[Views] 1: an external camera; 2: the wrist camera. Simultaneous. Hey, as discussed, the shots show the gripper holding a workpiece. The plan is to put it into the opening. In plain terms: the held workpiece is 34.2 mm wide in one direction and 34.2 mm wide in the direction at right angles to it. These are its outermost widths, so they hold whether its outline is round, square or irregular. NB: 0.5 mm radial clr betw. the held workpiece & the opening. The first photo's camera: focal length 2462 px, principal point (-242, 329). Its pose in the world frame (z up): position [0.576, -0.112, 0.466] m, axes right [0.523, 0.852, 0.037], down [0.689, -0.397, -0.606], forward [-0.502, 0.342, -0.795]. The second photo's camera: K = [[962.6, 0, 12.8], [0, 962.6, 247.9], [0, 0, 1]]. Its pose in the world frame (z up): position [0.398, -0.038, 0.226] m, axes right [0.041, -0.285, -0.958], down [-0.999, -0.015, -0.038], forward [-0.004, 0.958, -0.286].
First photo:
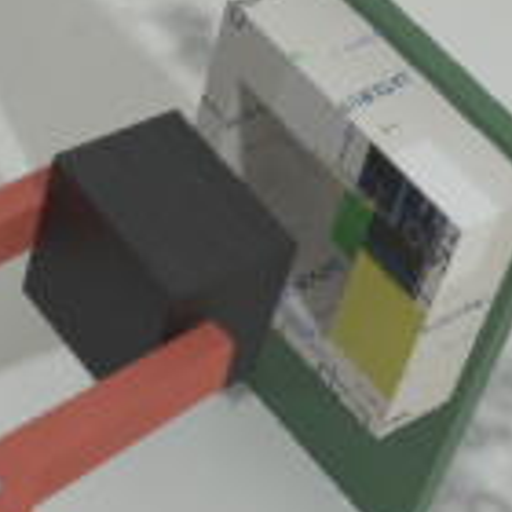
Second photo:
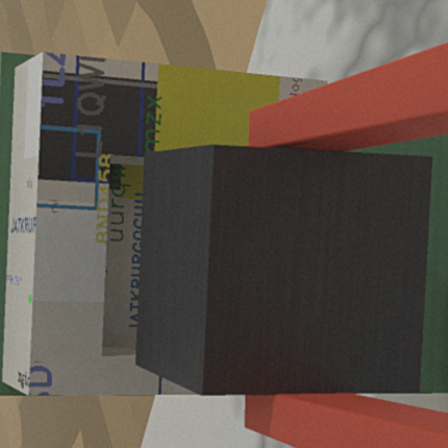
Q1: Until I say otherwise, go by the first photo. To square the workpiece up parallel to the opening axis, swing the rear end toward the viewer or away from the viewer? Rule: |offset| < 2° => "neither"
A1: neither
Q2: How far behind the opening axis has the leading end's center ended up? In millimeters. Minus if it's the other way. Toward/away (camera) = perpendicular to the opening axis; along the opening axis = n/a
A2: 0
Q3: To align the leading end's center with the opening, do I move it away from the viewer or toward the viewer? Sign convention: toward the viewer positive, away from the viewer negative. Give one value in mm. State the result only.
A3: 0
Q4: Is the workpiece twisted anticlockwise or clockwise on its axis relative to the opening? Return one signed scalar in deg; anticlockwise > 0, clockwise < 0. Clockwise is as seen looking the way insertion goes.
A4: 0.8
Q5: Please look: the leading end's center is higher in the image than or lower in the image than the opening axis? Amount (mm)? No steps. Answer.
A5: 0 mm
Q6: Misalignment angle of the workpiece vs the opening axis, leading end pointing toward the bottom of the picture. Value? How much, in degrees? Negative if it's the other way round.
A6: 3.3
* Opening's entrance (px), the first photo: (282, 211)
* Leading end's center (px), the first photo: (215, 243)
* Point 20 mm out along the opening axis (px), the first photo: (190, 256)
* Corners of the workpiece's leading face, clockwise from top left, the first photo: (176, 107), (300, 245), (252, 376), (138, 242)
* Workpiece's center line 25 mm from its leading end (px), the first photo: (94, 293)
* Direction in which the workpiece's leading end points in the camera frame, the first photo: [0.87, -0.34, 0.36]
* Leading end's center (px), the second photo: (236, 261)
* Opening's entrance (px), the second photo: (196, 259)
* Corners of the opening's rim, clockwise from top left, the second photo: (110, 155), (286, 167), (278, 357), (101, 356)
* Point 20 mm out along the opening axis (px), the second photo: (255, 262)
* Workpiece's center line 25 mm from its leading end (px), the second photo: (319, 273)
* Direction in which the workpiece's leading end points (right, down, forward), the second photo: [-0.24, -0.05, 0.97]
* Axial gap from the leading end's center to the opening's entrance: 15 mm
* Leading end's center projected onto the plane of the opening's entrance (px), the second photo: (195, 259)
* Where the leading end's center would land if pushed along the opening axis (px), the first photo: (282, 210)
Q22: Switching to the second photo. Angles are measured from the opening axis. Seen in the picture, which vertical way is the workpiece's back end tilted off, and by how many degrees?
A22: Down, 2.2°
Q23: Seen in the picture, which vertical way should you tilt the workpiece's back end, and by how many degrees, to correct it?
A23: Up, 2.2°
